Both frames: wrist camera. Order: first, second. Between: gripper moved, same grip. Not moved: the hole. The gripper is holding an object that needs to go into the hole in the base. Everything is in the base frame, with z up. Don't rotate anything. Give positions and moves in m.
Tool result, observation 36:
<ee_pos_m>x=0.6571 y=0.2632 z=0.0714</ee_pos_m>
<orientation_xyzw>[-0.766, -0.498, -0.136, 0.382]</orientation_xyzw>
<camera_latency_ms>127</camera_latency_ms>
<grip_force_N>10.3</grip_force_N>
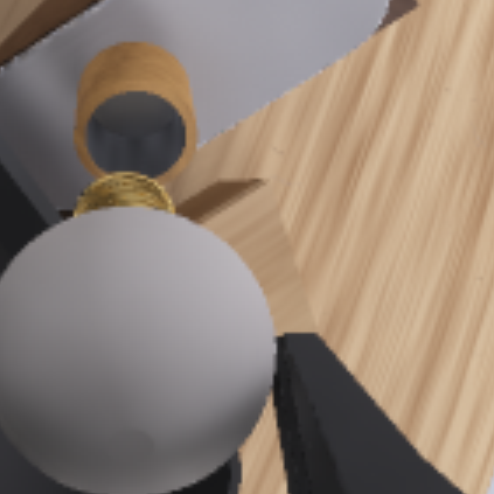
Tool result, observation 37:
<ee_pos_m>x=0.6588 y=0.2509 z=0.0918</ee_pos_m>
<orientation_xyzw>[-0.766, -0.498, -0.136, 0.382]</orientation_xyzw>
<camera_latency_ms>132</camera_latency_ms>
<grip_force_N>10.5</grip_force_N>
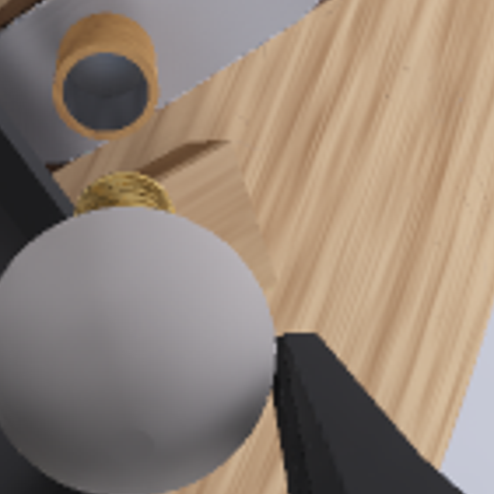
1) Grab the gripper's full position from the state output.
x=0.6588 y=0.2509 z=0.0918

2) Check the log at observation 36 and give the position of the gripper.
x=0.6571 y=0.2632 z=0.0714

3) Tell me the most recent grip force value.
10.5 N
